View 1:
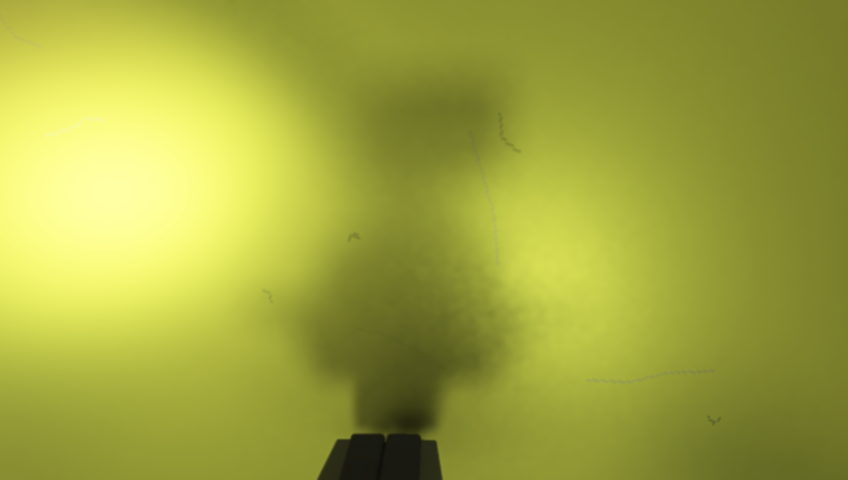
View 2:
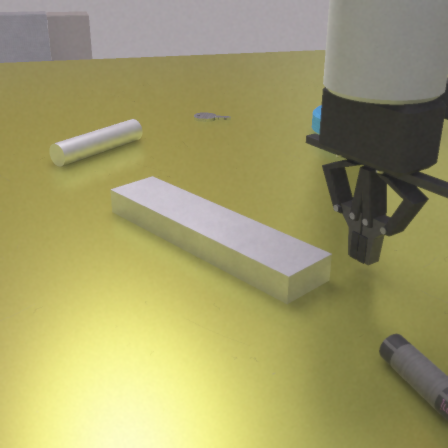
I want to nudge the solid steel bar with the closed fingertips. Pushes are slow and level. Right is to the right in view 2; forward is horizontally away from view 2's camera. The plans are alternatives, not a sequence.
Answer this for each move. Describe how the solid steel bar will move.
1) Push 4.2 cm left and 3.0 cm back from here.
It slides, and turns clockwise by about 15° (seen from above).
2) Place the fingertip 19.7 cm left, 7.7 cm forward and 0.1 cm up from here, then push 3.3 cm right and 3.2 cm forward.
It slides, and turns clockwise by about 15° (seen from above).
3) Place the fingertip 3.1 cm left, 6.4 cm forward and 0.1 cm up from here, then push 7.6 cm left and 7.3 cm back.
It slides, and turns clockwise by about 35° (seen from above).
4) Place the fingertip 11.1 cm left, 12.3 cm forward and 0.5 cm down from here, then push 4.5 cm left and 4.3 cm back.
It slides, and turns counterclockwise by about 20° (seen from above).
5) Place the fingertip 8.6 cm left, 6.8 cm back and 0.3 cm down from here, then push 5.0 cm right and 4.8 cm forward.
It slides, and turns counterclockwise by about 15° (seen from above).
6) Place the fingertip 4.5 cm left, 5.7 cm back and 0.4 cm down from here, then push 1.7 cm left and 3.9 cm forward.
It slides along with almost no turn.
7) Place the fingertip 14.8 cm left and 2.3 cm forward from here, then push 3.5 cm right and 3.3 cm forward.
It slides, and turns clockwise by about 20° (seen from above).
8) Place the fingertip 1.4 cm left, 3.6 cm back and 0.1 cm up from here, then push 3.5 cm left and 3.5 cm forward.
It slides along with almost no turn.
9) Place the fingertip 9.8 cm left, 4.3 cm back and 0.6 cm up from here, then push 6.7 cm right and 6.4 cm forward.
It slides, and turns counterclockwise by about 35° (seen from above).
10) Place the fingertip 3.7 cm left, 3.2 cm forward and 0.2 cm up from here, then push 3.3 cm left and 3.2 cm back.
It slides, and turns clockwise by about 15° (seen from above).
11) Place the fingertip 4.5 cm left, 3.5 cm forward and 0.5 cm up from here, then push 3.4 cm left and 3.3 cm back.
It slides, and turns clockwise by about 20° (seen from above).
